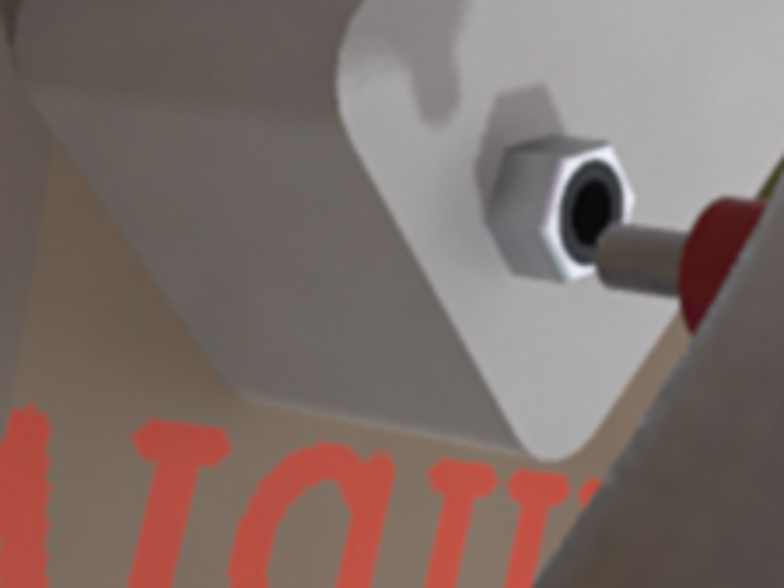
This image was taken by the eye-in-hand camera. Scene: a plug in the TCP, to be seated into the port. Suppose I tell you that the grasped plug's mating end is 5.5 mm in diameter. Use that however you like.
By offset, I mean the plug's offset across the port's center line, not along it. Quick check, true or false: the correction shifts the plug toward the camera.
False

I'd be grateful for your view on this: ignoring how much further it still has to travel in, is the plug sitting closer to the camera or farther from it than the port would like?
closer

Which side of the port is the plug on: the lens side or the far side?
the lens side

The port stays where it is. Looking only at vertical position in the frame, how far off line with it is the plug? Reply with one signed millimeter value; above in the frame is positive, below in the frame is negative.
-3.3 mm
